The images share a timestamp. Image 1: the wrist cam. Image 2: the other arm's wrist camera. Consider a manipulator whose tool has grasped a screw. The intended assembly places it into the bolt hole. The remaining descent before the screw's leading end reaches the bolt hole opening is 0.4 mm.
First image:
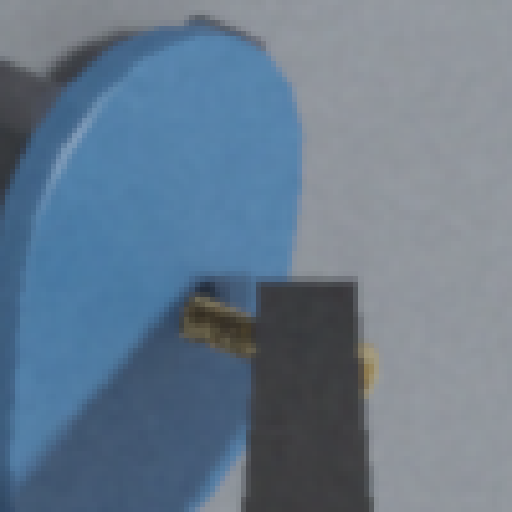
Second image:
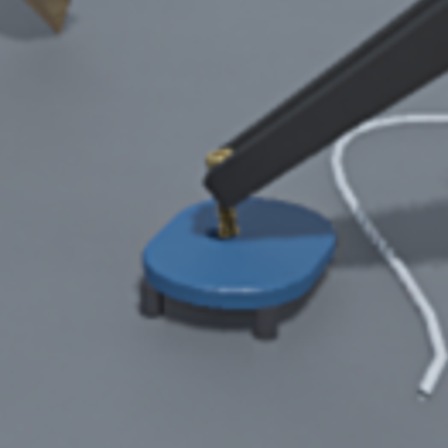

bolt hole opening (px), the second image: (219, 233)
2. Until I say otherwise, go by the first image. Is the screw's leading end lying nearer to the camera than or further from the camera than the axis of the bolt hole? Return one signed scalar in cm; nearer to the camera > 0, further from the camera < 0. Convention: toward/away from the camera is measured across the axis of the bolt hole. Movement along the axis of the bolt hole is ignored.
0.2
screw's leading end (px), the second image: (229, 234)
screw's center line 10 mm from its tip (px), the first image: (286, 351)
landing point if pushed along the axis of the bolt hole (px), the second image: (229, 236)
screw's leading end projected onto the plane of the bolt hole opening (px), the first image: (187, 315)
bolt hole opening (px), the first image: (205, 310)
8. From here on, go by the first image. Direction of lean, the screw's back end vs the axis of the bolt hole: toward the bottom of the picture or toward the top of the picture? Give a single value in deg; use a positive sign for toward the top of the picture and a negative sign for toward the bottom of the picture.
6
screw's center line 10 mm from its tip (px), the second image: (224, 189)
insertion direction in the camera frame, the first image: [-0.76, -0.40, 0.52]
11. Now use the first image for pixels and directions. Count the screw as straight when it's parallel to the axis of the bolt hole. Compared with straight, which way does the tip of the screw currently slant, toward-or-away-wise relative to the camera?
Toward the camera
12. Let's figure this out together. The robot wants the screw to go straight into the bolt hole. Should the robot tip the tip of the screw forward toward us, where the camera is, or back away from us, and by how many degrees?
Back away from us, 6 degrees.
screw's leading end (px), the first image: (190, 316)
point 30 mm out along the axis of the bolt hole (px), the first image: (475, 446)
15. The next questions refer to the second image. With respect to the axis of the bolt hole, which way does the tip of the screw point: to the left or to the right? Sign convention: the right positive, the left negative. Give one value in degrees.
9
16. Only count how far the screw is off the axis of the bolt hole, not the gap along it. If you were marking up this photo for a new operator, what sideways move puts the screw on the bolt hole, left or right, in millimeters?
Left, 2 mm
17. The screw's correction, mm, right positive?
-2 mm
